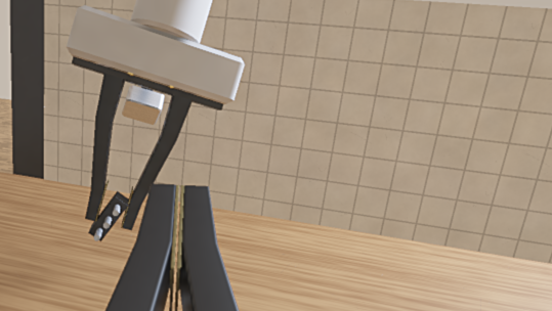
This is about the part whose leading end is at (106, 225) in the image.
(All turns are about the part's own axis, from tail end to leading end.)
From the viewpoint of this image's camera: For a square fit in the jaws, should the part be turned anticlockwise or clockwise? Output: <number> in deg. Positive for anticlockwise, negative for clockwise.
21

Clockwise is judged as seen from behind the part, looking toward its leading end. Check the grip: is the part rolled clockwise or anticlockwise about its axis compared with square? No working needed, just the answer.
Anticlockwise

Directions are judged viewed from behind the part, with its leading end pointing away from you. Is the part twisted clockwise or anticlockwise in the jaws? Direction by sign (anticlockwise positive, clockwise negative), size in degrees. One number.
21

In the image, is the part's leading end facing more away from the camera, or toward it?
Toward

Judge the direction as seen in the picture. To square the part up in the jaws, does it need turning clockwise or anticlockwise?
Anticlockwise
